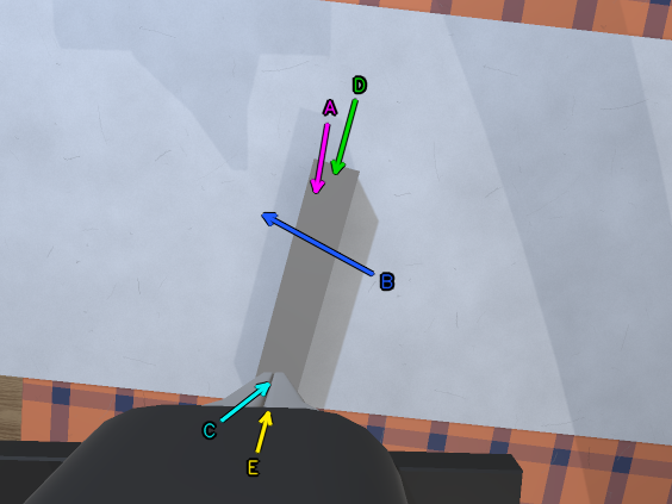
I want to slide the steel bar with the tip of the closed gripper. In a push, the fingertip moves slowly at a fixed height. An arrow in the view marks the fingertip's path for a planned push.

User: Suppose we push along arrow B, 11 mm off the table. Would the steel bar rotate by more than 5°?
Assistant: Yes
